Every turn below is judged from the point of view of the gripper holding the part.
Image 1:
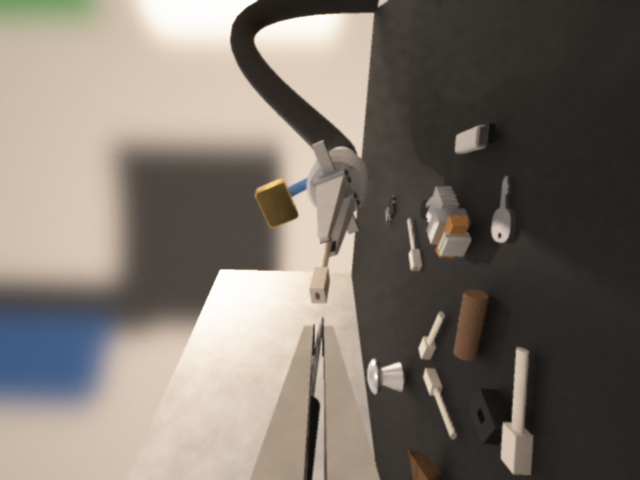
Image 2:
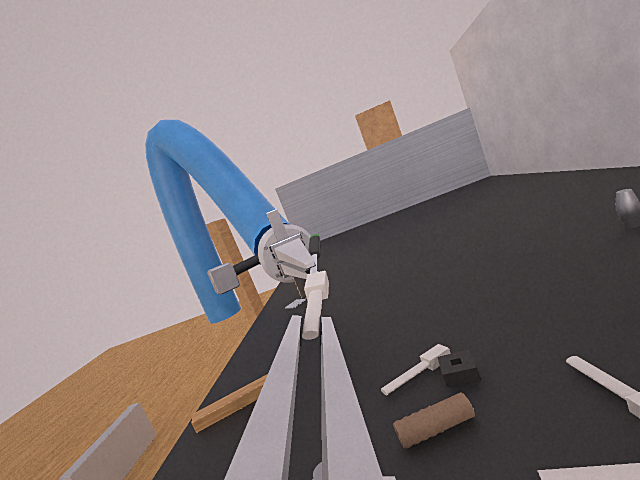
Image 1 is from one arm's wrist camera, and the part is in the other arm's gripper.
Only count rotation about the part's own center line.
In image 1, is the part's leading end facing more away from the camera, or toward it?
toward
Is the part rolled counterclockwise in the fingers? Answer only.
yes
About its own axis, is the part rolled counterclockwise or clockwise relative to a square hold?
counterclockwise
